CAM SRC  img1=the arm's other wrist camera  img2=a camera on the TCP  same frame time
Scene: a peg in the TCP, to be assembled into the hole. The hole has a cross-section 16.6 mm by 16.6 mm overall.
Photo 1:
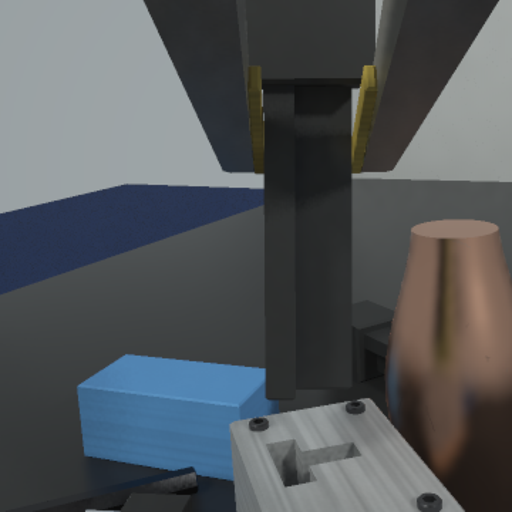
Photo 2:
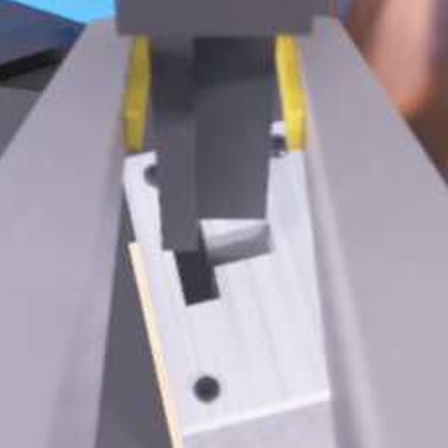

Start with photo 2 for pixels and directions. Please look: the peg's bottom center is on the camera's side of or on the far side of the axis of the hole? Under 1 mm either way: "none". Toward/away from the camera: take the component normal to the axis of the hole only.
none
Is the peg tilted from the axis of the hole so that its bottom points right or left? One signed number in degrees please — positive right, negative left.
-4
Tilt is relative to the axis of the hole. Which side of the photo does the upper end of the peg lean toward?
The right.
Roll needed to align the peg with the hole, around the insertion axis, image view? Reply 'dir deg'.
ccw 13
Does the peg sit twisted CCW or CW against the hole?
It sits twisted 13° CW.
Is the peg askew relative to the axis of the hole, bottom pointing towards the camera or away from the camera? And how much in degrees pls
3 degrees towards
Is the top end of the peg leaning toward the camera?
No
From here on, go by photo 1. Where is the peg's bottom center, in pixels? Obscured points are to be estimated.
[308, 386]
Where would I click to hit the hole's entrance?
[316, 456]
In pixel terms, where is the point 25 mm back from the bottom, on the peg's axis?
[308, 256]
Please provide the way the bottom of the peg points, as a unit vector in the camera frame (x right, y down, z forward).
[0.01, 1.00, 0.06]
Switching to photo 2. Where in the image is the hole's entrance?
[223, 248]
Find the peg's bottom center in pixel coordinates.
[214, 207]
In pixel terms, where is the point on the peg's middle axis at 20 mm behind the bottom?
[214, 136]
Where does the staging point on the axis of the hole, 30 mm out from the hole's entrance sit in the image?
[211, 161]
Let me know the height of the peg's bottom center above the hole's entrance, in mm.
14
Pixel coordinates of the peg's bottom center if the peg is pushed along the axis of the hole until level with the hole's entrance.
[219, 246]
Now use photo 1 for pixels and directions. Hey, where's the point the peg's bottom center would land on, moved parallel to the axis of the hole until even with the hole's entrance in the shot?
[313, 455]
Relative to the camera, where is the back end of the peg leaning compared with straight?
Away from the camera
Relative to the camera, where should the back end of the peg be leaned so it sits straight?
Toward the camera
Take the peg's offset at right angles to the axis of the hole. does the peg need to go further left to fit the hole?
no
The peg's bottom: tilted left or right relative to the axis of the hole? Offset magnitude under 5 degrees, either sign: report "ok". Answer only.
ok
